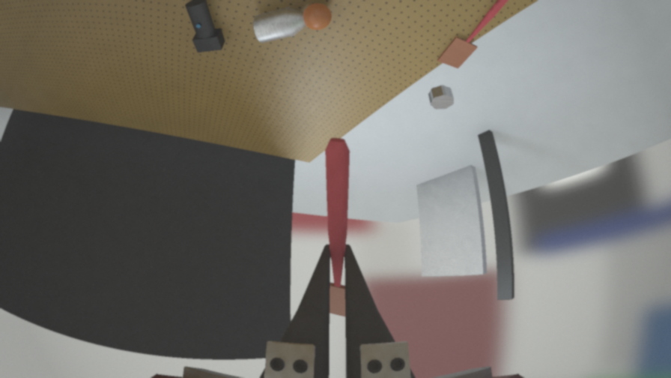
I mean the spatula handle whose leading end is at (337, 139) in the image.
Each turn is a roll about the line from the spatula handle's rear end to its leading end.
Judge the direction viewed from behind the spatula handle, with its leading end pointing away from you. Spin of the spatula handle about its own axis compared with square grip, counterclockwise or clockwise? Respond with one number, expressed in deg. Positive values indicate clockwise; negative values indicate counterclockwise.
-15
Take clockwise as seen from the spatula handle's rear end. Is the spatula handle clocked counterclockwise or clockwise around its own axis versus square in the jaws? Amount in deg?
counterclockwise, 15 degrees
